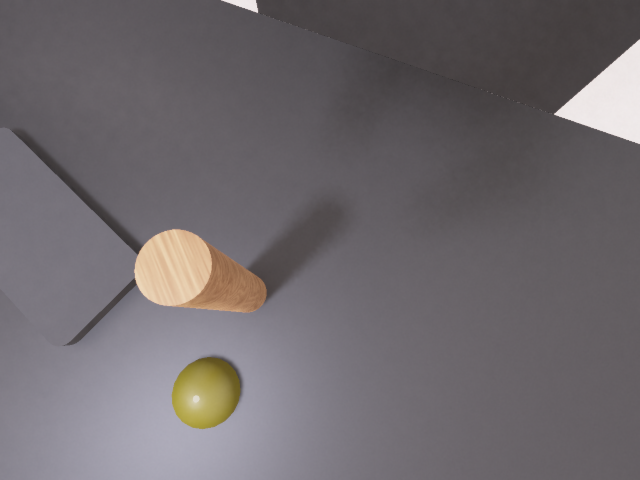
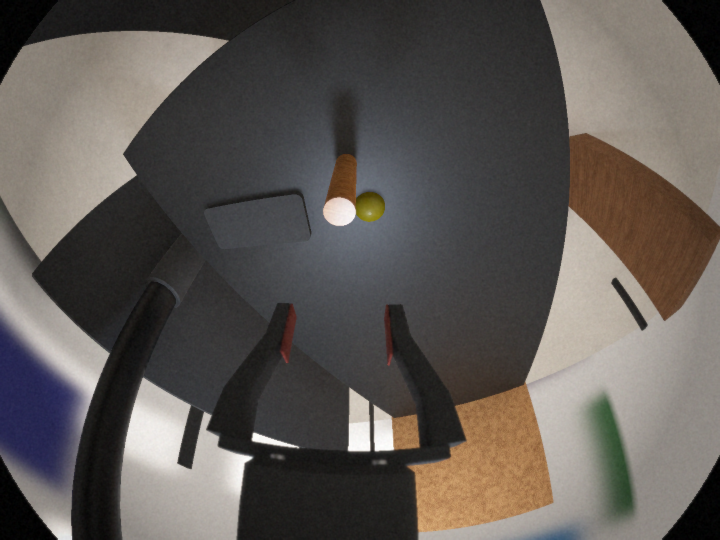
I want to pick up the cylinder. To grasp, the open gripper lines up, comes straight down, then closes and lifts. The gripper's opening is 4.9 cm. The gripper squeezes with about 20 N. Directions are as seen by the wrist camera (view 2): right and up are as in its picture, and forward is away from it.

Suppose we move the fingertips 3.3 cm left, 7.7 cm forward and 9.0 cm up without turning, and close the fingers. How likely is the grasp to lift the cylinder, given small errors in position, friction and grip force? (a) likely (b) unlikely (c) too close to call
b

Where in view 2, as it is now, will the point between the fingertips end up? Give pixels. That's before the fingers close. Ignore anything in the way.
(309, 192)

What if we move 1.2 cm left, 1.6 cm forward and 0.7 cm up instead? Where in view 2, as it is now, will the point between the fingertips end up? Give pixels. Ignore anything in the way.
(320, 295)

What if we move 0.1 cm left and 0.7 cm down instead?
(337, 323)
